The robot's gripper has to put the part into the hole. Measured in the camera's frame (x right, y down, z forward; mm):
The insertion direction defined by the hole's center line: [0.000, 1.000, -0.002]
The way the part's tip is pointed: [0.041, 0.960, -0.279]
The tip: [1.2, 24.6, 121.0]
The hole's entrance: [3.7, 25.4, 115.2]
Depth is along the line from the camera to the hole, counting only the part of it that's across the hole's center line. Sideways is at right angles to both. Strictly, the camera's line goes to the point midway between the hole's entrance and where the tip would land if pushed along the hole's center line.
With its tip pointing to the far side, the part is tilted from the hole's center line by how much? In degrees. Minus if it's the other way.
-16
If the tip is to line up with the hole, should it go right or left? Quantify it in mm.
2.6 mm right
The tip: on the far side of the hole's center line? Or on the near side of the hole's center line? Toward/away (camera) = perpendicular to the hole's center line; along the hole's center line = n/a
far side
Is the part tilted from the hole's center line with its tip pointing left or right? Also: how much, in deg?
3° right
